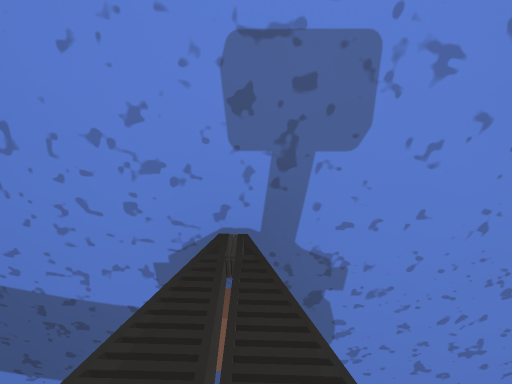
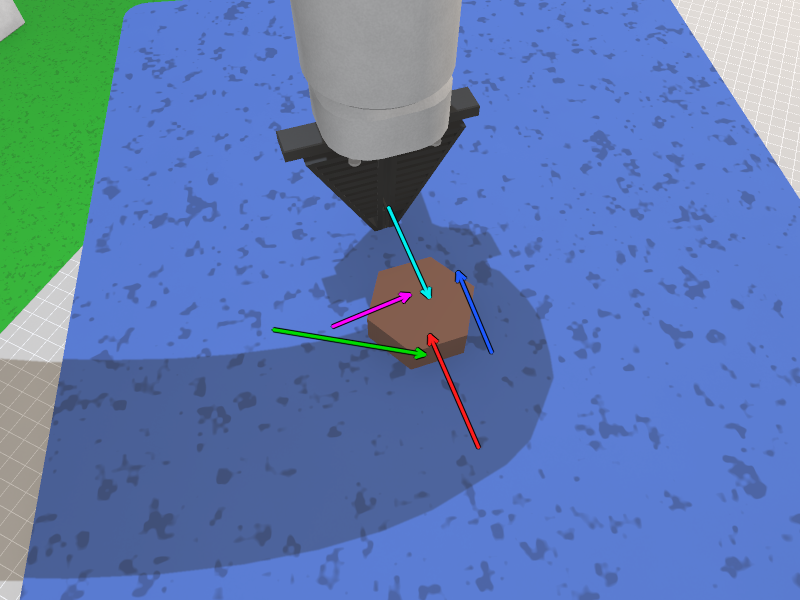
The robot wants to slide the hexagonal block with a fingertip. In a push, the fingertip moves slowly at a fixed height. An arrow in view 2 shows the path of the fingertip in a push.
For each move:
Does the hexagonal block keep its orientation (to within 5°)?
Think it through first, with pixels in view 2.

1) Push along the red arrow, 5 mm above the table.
Center of mass: [420, 311]
Path: [478, 447] to [429, 335]
The line of the push goes through the center of mass.
That leaves almost no lever to turn it.
Answer: Yes.
